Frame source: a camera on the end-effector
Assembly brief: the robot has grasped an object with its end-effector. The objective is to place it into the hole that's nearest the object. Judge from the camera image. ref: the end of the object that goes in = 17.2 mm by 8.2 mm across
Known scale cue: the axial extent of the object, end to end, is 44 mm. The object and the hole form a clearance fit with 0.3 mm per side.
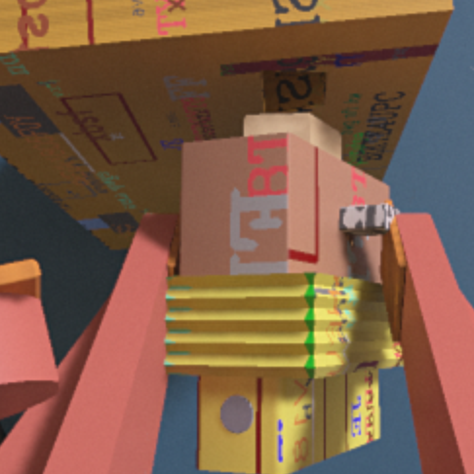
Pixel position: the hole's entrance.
[294, 92]
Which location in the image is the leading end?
[298, 126]
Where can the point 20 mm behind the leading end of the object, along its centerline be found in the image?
[298, 271]
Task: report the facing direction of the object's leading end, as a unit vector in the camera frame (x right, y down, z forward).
[0.00, -0.99, 0.13]
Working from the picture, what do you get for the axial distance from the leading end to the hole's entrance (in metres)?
0.0070 m
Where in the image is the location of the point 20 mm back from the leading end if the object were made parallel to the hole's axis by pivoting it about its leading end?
[314, 268]
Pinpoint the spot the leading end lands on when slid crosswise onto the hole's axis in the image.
[299, 138]
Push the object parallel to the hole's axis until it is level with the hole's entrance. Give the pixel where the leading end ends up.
[293, 78]
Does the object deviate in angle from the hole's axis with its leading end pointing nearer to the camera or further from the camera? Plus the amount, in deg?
Nearer, 5 degrees
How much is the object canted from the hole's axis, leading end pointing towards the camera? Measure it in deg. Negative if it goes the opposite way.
5
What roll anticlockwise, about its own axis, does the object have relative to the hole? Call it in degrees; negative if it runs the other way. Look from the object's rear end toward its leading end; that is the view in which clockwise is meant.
24
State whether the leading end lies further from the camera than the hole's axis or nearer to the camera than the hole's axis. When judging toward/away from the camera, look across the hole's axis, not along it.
Nearer
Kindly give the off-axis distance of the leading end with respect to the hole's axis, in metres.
0.0053 m
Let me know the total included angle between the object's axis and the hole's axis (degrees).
8 degrees
